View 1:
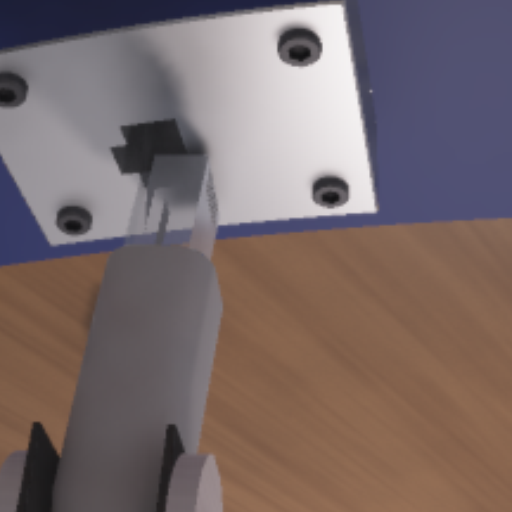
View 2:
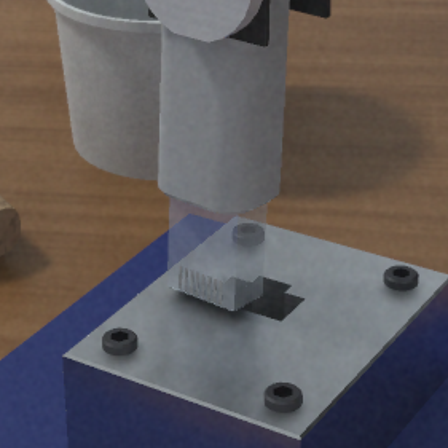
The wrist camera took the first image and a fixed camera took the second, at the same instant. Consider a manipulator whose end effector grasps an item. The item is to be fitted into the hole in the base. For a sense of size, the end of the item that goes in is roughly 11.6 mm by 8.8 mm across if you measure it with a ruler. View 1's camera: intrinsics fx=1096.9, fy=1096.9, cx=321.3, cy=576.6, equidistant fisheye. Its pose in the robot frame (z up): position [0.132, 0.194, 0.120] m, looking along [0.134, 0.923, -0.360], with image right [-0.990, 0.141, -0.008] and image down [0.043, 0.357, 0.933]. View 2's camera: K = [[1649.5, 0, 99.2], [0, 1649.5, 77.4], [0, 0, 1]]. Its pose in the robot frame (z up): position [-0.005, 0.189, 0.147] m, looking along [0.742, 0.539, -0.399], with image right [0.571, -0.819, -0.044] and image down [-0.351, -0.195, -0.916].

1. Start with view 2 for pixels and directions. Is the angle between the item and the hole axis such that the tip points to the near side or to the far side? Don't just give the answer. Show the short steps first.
If it were straight, the item would be seen about 59° from end-on
It's seen about 64° from end-on
Its tail end leans 64 - 59 = 5° to the far side, so its tip points to the near side
So: Near side

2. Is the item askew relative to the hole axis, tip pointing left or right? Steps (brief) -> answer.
Tip at (214, 291)
30 mm back along its center line: (222, 88)
If it were straight, that would be at (210, 94)
The difference has a component of 11.7 px right
At about 7.58 px/mm, that's 11.7 / 7.58 = 1.5 mm
Its tail end leans asin(1.5 / 30) = 3° that way, so its tip points left
So: Left

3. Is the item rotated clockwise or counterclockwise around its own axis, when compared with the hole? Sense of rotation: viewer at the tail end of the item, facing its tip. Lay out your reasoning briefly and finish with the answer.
Across its tip, its midline runs from (181, 279) to (248, 304)
Matched to the hole, that would run from (179, 280) to (250, 303)
So it's rolled about 6° clockwise
So: Clockwise
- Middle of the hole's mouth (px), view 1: (159, 155)
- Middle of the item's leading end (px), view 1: (188, 184)
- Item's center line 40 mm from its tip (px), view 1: (127, 471)
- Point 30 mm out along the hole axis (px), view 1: (135, 361)
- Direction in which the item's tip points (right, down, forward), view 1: [0.11, -0.93, 0.35]
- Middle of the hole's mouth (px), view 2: (255, 298)
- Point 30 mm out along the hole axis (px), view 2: (254, 101)
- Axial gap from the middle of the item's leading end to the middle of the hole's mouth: 0.7 mm
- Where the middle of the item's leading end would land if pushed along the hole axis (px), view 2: (214, 296)
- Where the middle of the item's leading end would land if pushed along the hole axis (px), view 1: (189, 180)
